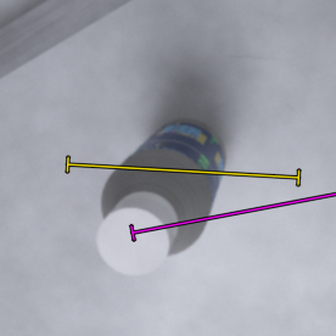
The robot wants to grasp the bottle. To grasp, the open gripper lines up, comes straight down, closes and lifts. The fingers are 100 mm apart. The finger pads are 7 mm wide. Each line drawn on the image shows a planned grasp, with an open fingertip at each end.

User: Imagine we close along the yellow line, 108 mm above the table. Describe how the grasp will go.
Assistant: A finger catches its edge, and pushes it aside.
